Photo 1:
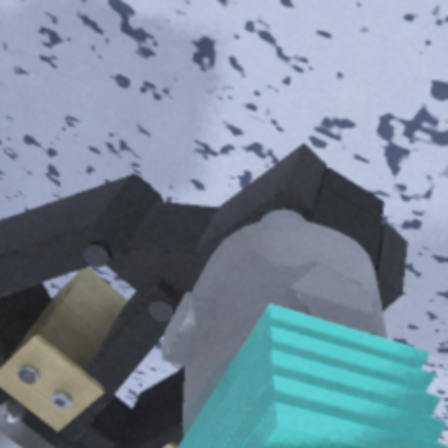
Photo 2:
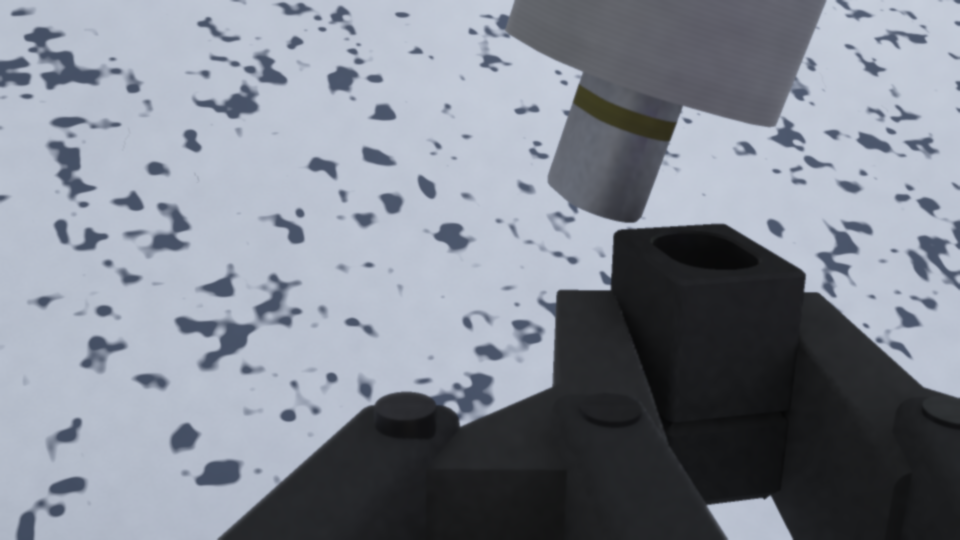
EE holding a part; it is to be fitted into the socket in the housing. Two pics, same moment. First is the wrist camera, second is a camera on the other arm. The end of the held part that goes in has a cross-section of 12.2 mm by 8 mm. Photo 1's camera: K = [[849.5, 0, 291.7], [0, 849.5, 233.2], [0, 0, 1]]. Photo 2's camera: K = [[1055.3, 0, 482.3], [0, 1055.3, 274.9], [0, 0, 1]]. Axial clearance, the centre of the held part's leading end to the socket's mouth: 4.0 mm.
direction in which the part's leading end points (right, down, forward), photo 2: [-0.30, 0.91, 0.30]
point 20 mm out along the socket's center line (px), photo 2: (721, 38)
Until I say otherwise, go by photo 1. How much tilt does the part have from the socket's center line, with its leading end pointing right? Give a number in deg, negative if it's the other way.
-15
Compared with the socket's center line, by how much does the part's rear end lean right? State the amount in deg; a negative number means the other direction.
15
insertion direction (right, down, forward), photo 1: [0.15, -0.47, 0.87]
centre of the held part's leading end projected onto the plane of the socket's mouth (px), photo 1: (280, 226)
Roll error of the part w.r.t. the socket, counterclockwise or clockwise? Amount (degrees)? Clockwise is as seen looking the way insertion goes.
counterclockwise, 4 deg
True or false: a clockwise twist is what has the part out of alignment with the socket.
False
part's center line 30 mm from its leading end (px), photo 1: (287, 390)
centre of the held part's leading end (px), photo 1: (276, 238)
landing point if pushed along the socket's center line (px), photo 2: (589, 239)
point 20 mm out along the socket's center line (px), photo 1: (298, 353)
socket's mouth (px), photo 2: (704, 249)
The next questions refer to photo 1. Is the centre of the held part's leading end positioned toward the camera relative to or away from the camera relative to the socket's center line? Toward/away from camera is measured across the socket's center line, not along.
toward
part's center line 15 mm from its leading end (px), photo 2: (644, 52)
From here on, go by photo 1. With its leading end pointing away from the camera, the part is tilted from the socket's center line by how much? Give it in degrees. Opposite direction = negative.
-8
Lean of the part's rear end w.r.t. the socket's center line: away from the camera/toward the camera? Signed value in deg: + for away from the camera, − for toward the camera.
8
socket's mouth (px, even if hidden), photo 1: (316, 281)
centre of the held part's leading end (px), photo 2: (591, 200)
